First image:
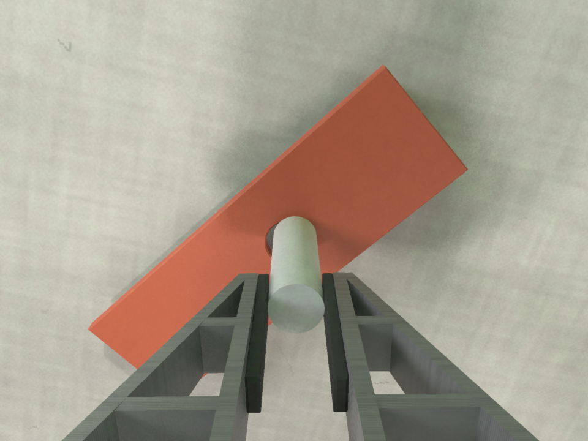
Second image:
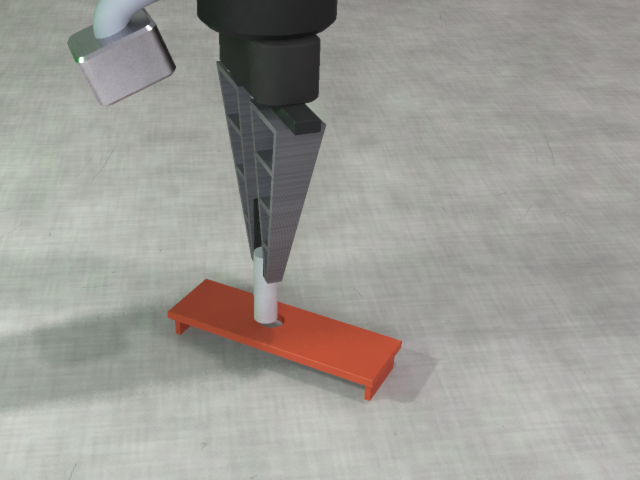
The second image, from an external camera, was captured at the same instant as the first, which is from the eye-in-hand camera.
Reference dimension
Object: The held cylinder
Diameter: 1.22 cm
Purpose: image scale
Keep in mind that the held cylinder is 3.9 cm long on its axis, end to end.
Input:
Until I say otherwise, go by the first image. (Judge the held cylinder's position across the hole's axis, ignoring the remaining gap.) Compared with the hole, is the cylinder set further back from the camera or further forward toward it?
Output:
Further forward
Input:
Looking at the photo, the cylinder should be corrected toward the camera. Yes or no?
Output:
No
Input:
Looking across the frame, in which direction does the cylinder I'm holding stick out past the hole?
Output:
To the right.
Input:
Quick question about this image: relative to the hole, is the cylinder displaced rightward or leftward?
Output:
It's displaced rightward.
